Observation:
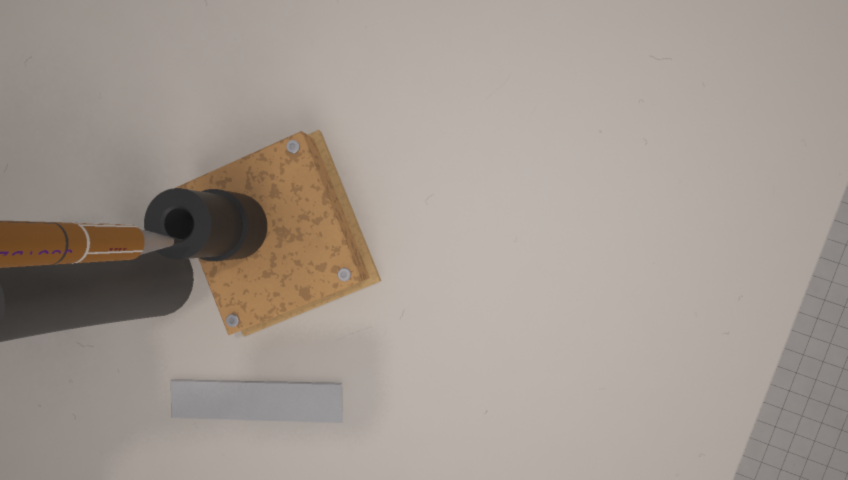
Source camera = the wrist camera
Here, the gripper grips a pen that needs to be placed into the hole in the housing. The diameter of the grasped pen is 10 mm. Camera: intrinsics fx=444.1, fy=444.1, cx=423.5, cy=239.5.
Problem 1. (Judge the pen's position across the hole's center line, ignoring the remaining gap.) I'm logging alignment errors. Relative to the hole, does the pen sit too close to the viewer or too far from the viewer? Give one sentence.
It sits too close to the viewer.
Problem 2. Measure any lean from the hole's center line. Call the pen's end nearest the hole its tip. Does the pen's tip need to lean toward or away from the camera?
It needs to lean away from the camera.
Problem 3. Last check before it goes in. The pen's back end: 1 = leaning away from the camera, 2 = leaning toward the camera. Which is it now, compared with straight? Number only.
1
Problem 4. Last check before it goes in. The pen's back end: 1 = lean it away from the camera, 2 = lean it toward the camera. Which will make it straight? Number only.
2
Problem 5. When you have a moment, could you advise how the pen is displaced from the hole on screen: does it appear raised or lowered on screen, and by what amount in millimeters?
Lowered, 6 mm
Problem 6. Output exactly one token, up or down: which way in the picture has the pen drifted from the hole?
down
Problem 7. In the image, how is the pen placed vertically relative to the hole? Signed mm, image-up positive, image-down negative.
-6 mm
